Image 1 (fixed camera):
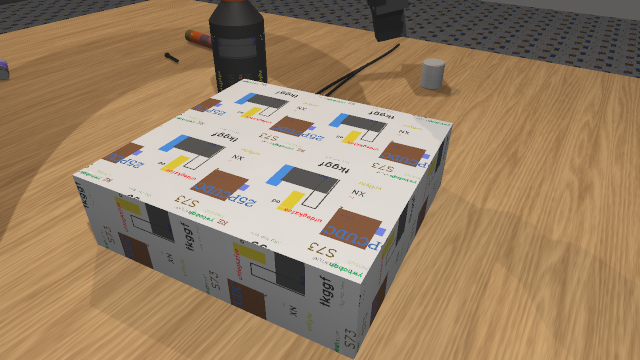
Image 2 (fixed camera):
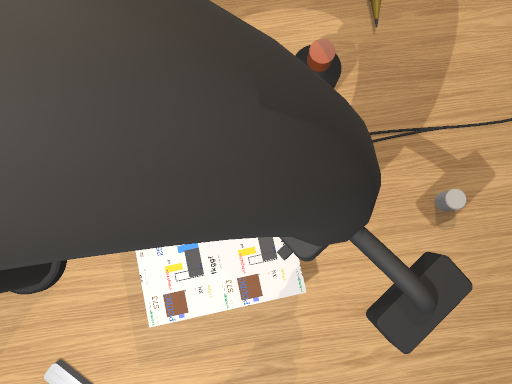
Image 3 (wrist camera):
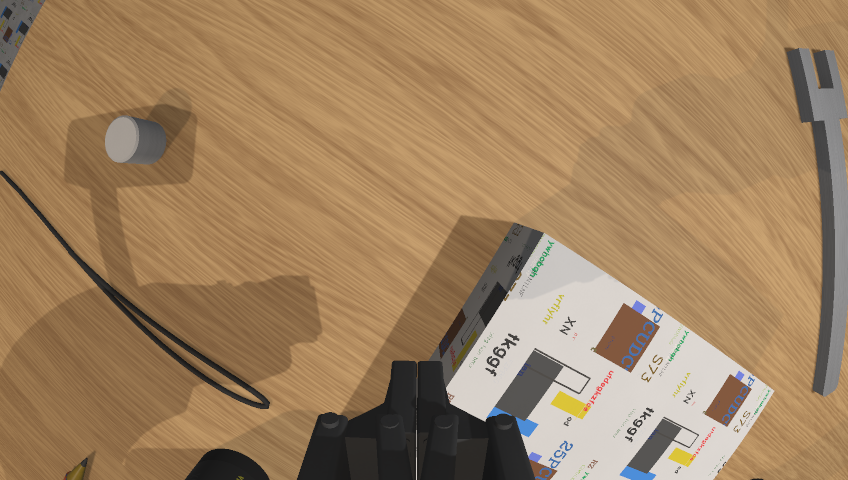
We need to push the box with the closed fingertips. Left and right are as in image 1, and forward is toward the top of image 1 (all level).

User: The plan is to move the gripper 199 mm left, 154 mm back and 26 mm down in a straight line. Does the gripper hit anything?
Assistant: No
